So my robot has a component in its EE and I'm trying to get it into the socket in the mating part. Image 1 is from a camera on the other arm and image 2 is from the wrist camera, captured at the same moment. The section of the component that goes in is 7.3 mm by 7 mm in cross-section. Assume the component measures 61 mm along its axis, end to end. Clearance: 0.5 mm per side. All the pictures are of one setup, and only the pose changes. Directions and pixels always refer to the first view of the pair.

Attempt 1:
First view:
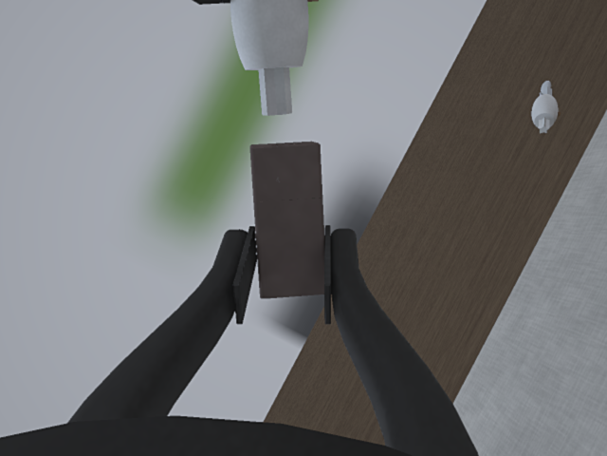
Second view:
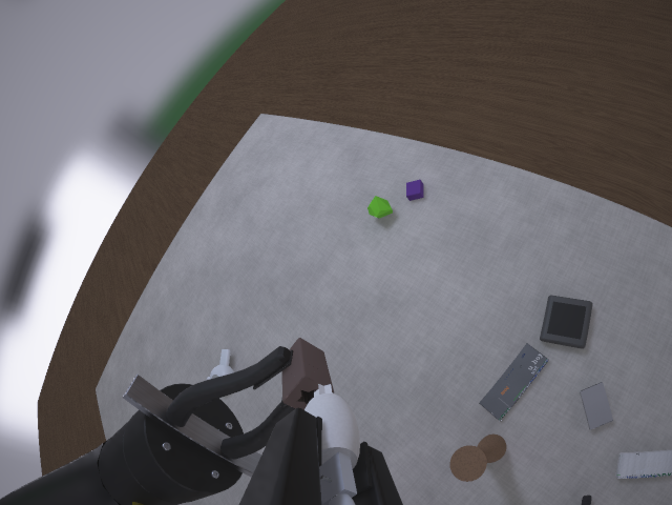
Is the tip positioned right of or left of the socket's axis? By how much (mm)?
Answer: Left, 1.0 mm
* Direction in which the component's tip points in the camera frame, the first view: [0.07, 0.97, 0.22]
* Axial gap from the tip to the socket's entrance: 6.6 mm

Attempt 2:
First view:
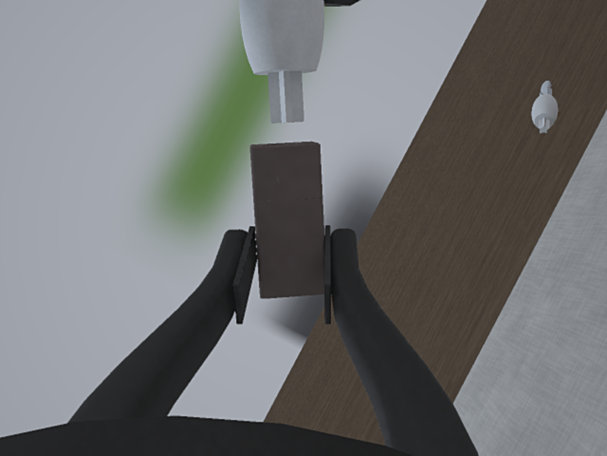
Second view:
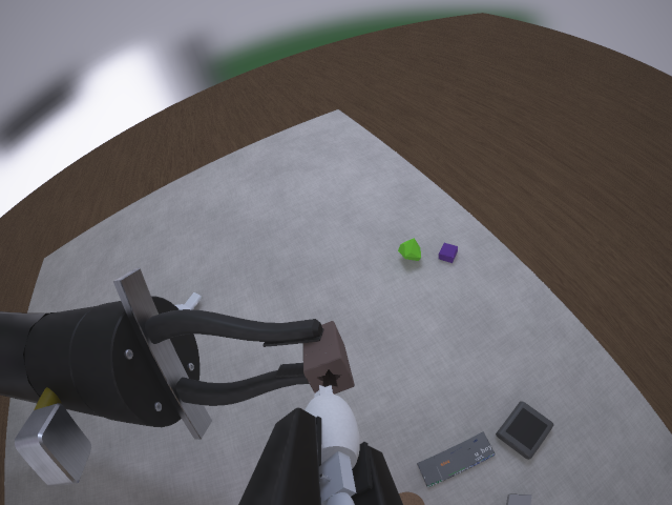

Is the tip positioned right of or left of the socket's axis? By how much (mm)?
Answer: Right, 1.3 mm
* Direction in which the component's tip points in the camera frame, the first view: [0.05, 0.98, 0.17]
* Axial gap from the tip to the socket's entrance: 4.6 mm

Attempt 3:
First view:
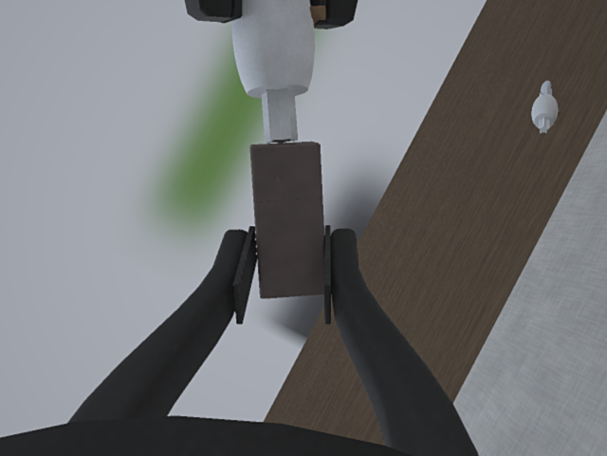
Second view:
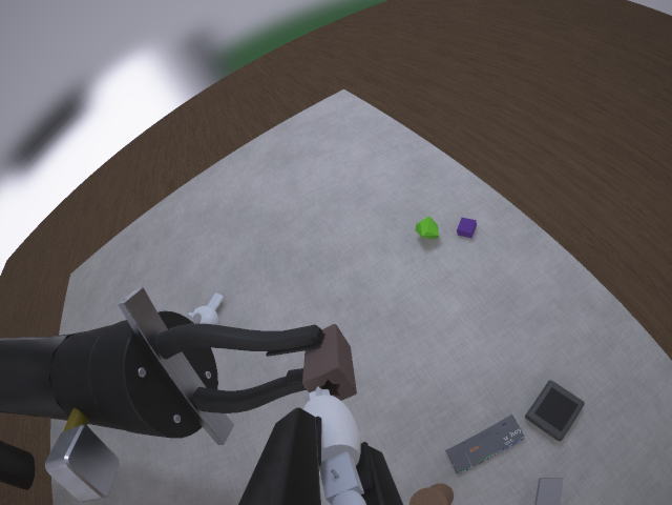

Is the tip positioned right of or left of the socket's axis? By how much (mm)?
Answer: Left, 0.4 mm
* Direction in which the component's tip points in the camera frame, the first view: [0.08, 1.00, 0.01]
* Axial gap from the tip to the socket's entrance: 0.7 mm

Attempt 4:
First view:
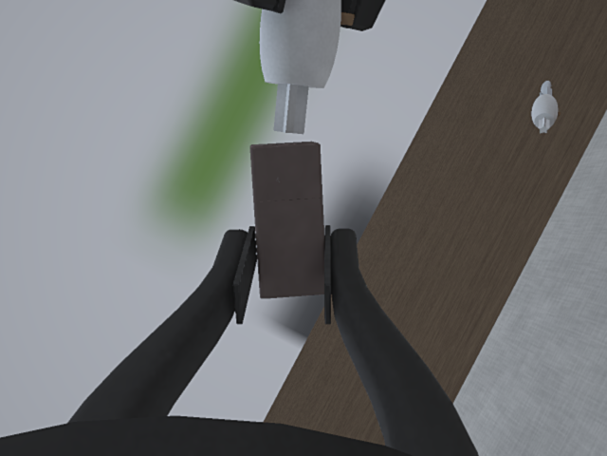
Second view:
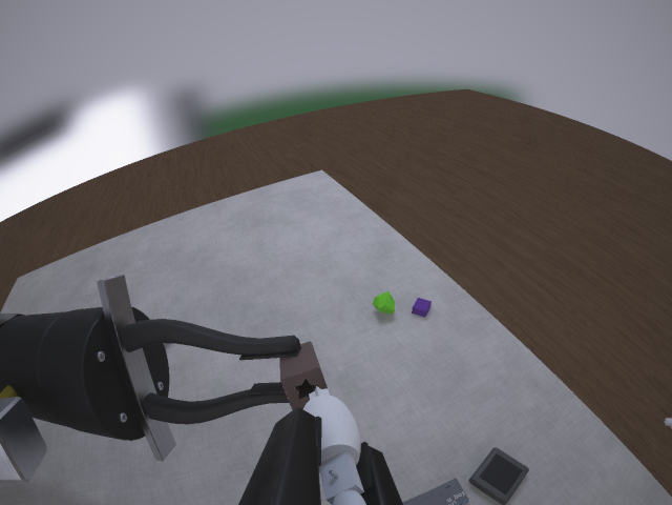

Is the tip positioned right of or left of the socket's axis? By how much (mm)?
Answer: Right, 1.7 mm
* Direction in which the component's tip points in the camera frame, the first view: [-0.10, 0.98, 0.19]
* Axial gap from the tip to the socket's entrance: 2.3 mm
